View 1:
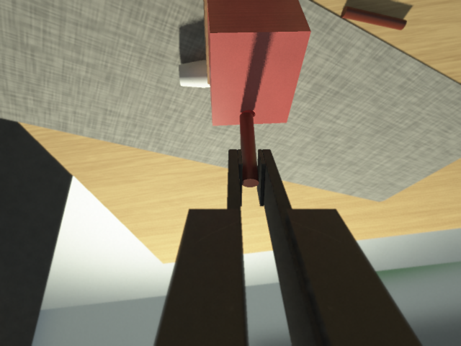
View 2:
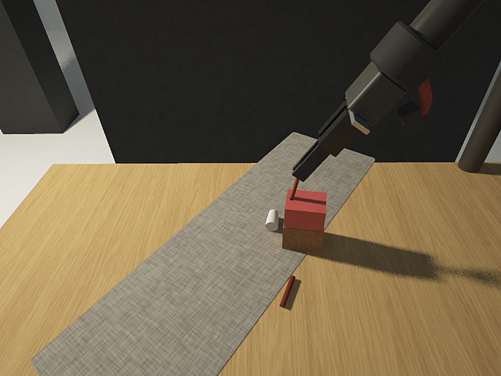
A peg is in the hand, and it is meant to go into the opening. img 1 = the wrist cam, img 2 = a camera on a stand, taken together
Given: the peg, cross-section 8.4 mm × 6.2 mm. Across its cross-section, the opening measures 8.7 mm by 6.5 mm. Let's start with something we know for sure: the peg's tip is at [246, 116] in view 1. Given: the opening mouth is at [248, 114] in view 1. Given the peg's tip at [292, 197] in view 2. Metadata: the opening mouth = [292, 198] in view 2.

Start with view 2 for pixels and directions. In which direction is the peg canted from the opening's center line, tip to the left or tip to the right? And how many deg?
left, 10 deg
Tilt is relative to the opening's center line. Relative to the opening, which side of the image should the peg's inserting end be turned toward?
Right
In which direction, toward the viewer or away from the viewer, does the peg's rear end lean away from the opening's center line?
away
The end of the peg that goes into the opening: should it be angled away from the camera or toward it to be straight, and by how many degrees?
Away from the camera, 5°
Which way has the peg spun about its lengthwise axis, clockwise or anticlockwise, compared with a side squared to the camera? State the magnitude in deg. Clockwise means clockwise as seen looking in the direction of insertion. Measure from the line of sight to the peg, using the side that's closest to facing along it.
Hard to tell from this view: somewhere between 1 deg clockwise and 65 deg anticlockwise. A closer look or another angle would help.
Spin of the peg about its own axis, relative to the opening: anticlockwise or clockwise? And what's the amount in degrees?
anticlockwise, 1 deg
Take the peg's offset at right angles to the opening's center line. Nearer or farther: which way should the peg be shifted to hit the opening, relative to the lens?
Nearer
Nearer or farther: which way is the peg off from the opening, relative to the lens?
Farther
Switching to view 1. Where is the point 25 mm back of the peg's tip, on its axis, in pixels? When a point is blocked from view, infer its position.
[247, 143]
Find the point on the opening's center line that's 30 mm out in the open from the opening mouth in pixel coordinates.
[254, 153]
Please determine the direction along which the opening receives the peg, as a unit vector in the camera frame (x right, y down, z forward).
[-0.09, -0.83, 0.56]
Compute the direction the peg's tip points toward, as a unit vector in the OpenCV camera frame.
[0.00, -0.72, 0.70]
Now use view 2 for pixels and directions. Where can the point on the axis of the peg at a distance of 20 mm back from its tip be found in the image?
[295, 187]
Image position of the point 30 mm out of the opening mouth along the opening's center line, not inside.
[292, 184]
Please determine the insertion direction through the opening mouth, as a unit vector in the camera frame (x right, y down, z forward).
[0.03, 0.76, 0.65]
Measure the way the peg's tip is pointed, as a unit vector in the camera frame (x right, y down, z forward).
[-0.16, 0.78, 0.60]
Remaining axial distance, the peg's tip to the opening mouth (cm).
0.2 cm
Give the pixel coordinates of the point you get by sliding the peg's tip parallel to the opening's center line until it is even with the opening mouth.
[292, 197]
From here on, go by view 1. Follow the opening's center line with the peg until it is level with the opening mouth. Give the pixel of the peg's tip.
[246, 114]
